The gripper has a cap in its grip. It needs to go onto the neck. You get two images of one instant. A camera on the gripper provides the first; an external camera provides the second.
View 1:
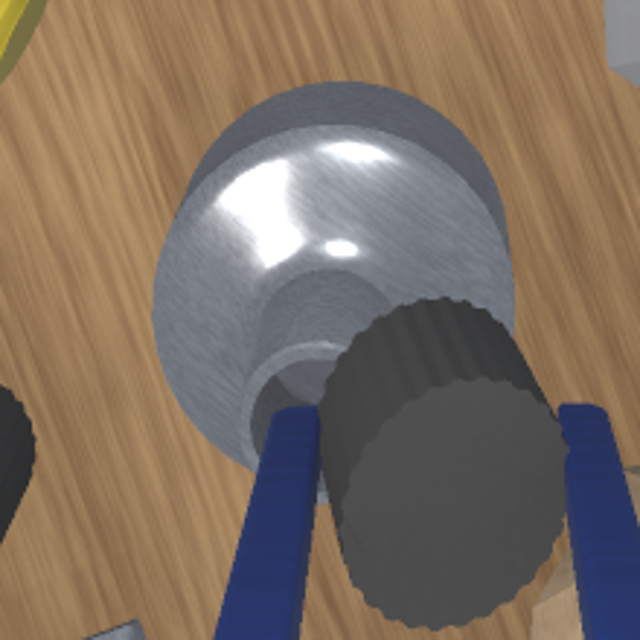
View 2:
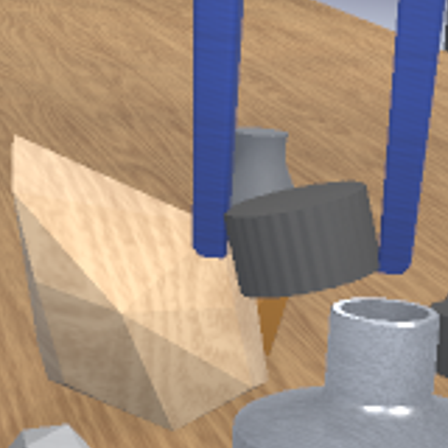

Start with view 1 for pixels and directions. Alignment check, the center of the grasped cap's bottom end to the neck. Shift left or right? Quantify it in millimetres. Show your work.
Leading end at [423, 408], neck at [316, 425]
Gap along the axis ≈ 6.3 mm
Pushed straight on, it lands at [424, 372]
Its miss has a component of 102.6 px right
Scale that way ≈ 7.82 px/mm
Offset = 102.6 / 7.82 = 13.1 mm
So: Left, 13.1 mm

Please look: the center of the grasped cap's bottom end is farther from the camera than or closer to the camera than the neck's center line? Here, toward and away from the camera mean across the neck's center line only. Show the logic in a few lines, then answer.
View 1: leading end at [423, 408], neck at [316, 425]
View 2: leading end at [311, 278], neck at [385, 310]
Let g be the gap along the axis, d the offset away from view 1's camera, and s the offset to the right in view 1
s ≈ 13.1 mm
In view 1 it looks -3.1 mm out along the axis: 0.6 g + 0.8 d - 0.05 s = -3.1
In view 2 it looks 4.8 mm out along the axis: 0.97 g + 0.23 d + 0.03 s = 4.8
Solving: g = 6.4 mm, d = -7.9 mm
So: Closer

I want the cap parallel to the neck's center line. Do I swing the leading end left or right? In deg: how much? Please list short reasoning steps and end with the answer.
Leading end at [423, 408]
10 mm back along its center line: [446, 468]
If it were straight, that would be at [422, 472]
The difference has a component of 23.4 px right
At about 8.81 px/mm, that's 23.4 / 8.81 = 2.7 mm
Its back end leans asin(2.7 / 10) = 16° that way, so its leading end points left
So: Right, 16°
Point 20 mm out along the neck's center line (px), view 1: [297, 560]
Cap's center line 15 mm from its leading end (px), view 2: [294, 199]
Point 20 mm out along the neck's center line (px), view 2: [393, 205]
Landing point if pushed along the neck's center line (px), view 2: [309, 311]
